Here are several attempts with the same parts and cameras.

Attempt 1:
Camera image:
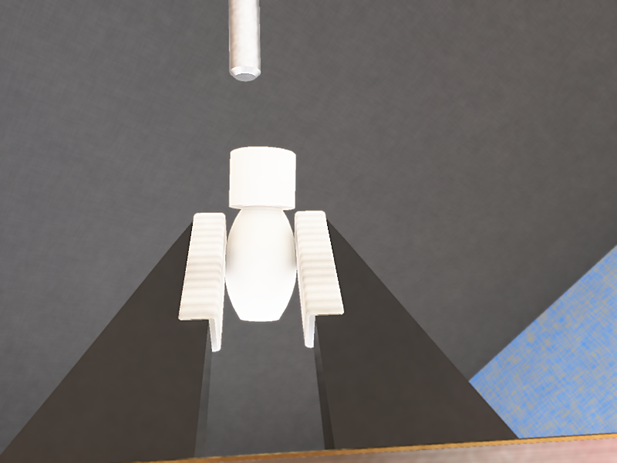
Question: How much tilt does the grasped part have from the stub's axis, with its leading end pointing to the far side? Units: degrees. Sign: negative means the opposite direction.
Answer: -3
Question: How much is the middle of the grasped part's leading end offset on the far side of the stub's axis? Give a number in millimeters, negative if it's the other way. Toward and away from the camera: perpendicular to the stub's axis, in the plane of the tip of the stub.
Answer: 2
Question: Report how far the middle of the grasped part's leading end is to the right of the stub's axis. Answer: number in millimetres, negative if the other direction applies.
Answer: 3
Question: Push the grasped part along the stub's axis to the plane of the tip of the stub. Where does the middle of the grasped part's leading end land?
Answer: (261,81)

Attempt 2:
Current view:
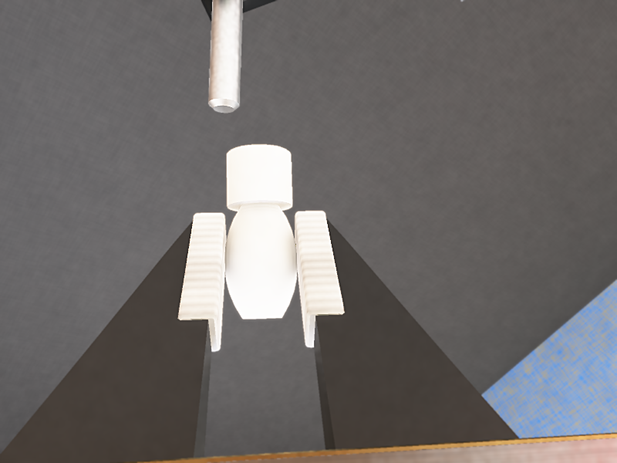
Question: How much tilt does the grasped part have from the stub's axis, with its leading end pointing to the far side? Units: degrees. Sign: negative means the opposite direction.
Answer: 1
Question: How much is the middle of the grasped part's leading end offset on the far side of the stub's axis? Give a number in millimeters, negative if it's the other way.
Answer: 3
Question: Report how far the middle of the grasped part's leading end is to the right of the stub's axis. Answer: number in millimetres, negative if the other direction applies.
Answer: 8
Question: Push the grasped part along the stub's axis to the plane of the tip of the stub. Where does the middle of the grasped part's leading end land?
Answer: (259,116)

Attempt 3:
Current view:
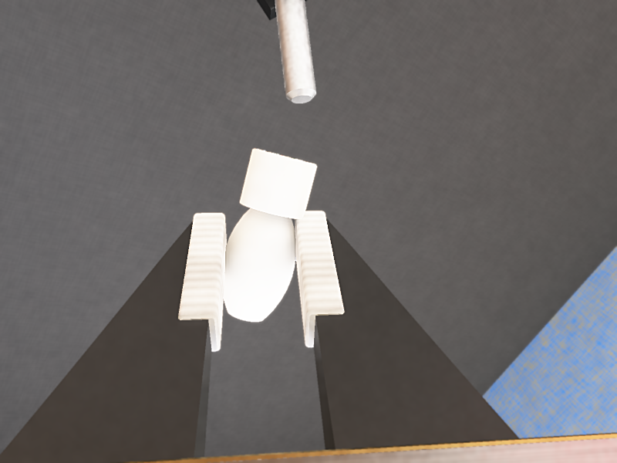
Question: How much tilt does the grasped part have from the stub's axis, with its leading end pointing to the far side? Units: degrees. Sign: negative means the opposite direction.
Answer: -16
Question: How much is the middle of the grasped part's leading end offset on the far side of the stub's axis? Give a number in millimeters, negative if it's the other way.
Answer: -1
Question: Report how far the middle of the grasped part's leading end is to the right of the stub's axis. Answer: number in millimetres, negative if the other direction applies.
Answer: -5
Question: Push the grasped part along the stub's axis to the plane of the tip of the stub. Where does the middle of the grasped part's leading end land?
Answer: (278,100)

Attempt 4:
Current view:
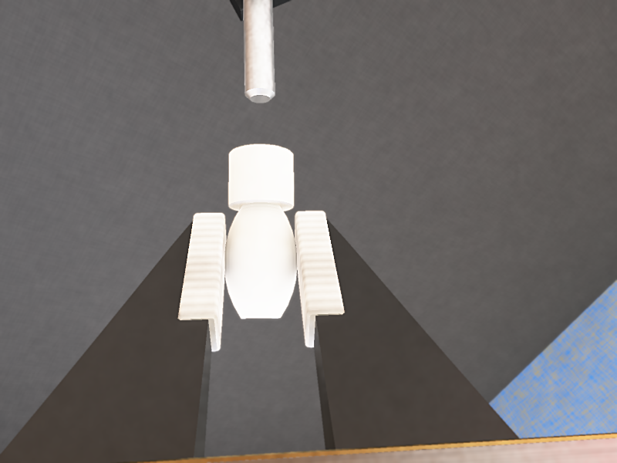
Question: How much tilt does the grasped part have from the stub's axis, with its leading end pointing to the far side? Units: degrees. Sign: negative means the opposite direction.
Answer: 0
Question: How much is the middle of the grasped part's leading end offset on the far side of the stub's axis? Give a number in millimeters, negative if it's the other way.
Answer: 2
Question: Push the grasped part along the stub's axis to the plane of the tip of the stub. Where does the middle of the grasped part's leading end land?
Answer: (260,102)

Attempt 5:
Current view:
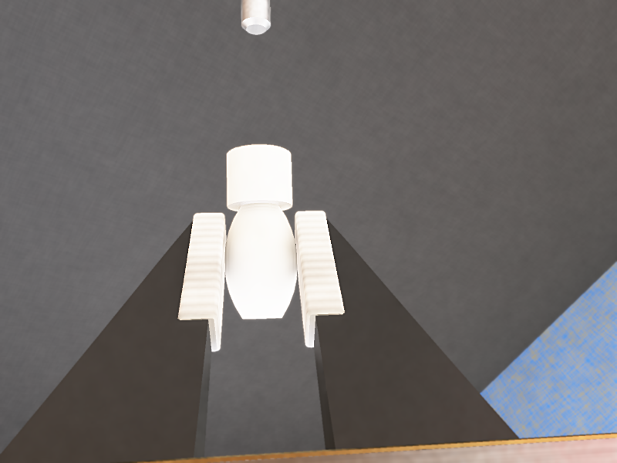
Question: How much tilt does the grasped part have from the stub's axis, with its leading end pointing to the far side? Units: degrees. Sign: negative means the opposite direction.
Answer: 0
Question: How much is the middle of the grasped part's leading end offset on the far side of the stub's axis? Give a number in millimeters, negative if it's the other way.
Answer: 0
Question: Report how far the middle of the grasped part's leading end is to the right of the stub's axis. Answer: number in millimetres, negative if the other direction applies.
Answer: 0
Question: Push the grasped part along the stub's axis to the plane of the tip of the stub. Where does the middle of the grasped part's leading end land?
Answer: (256,29)

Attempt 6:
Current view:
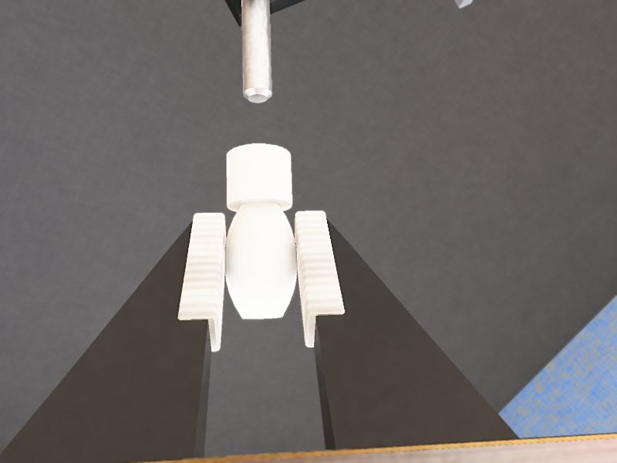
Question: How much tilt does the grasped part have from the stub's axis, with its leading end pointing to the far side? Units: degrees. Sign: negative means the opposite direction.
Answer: 0
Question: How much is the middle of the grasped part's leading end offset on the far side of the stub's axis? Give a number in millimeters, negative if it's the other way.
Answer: -2
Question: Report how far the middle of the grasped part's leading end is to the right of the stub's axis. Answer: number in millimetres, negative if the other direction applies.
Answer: 0
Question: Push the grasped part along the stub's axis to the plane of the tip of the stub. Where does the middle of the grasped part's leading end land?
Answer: (257,95)

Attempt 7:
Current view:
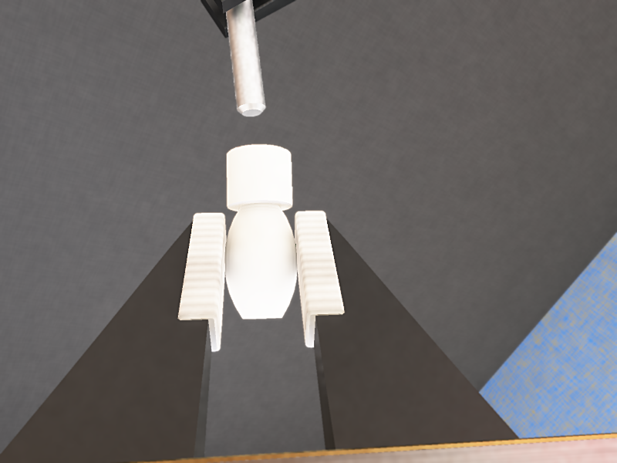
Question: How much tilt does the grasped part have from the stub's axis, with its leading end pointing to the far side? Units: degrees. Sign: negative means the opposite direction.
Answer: 0
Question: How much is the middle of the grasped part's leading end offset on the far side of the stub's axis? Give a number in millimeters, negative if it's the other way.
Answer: -5
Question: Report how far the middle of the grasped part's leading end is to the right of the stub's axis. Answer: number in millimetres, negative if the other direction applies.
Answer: 0
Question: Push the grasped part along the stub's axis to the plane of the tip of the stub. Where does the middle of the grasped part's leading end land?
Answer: (252,104)

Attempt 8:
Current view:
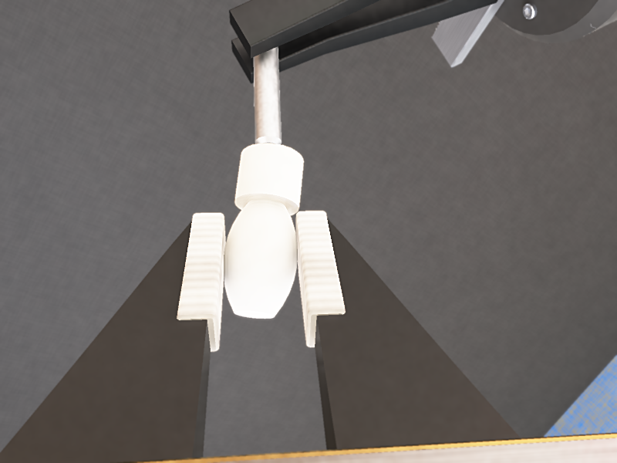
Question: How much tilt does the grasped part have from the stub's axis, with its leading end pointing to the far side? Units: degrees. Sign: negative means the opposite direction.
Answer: 1
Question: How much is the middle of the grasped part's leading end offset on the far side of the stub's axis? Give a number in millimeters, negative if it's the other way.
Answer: -11
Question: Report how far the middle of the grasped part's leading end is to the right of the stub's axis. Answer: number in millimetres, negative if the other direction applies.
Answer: 1
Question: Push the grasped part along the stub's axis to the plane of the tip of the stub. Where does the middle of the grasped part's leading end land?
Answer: (271,124)
